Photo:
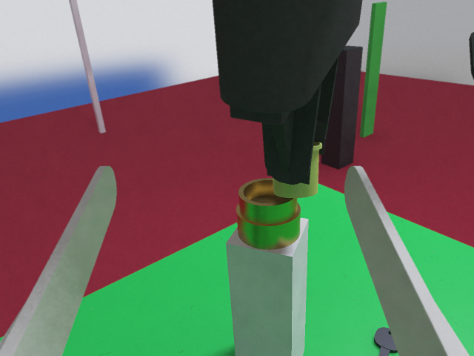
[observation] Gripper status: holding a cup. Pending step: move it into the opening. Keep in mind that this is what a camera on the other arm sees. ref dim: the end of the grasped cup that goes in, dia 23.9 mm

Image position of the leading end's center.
(295, 192)

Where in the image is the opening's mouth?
(267, 191)

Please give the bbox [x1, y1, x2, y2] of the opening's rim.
[243, 180, 292, 203]

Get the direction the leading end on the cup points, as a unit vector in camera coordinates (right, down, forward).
[0.06, 0.97, 0.22]

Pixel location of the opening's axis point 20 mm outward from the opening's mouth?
(266, 159)

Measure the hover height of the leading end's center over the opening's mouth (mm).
2.9 mm

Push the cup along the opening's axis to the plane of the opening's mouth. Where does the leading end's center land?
(295, 196)

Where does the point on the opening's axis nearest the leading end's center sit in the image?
(267, 186)

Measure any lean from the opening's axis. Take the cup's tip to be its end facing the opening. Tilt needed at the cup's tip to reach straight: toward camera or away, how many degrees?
Away, 13°

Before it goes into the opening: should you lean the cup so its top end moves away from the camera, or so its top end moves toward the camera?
toward

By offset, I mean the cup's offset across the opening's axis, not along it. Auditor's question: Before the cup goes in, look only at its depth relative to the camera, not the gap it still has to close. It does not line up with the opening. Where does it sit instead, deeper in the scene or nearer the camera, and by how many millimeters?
Nearer the camera, 6.8 mm

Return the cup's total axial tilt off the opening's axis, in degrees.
14°

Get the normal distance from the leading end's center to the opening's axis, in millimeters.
17.0 mm
